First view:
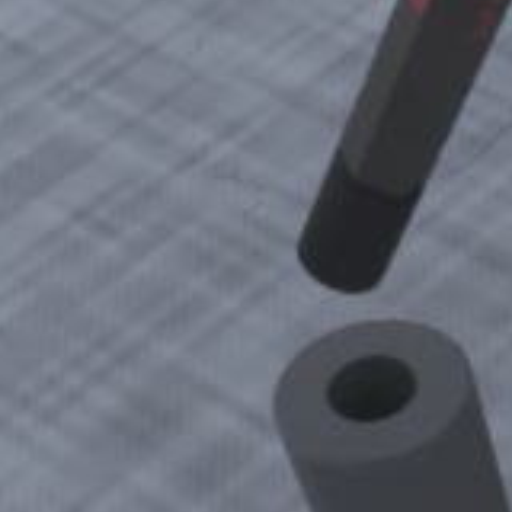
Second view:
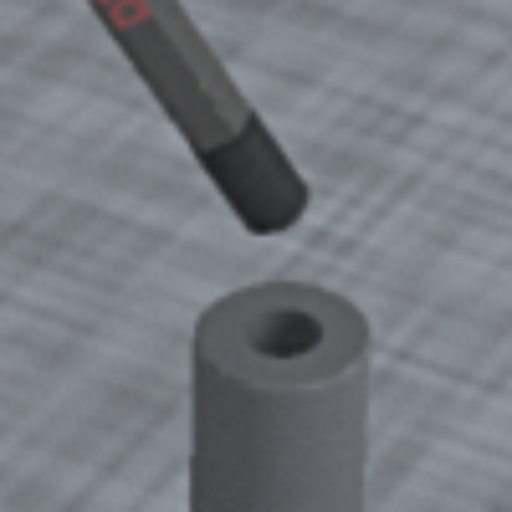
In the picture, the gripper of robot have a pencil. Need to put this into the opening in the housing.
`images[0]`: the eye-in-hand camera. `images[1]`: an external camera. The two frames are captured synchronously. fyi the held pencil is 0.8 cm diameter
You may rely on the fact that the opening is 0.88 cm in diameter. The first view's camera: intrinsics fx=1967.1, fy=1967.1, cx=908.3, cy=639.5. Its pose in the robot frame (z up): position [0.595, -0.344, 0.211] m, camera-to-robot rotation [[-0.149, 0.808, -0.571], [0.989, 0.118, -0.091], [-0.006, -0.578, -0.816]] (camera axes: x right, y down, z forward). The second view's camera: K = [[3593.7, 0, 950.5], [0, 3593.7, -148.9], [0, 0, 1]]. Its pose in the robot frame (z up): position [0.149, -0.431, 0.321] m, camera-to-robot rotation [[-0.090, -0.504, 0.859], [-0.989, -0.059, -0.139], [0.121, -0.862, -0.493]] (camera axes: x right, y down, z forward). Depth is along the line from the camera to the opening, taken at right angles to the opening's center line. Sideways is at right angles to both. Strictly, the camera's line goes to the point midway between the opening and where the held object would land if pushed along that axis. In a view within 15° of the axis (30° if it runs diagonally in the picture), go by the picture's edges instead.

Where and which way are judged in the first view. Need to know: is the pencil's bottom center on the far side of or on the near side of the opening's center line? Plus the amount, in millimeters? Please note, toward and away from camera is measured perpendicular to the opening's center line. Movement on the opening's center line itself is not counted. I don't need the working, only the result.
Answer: 0 mm

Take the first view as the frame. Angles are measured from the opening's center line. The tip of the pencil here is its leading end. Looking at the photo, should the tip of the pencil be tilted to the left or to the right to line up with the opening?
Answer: To the right.
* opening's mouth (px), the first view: (371, 388)
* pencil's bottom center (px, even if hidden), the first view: (338, 266)
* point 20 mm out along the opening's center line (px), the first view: (320, 235)
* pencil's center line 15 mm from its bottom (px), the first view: (387, 153)
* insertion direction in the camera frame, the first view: [0.01, 0.58, 0.82]
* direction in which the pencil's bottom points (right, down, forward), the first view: [-0.49, 0.51, 0.71]
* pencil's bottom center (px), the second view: (281, 213)
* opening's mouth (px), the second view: (283, 332)
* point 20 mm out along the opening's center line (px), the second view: (288, 186)
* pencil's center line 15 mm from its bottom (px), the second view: (214, 118)
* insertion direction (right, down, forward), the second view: [-0.12, 0.86, 0.49]
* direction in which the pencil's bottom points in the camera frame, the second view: [0.37, 0.74, 0.57]
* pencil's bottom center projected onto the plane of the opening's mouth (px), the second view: (276, 332)
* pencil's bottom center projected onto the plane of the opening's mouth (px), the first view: (378, 388)
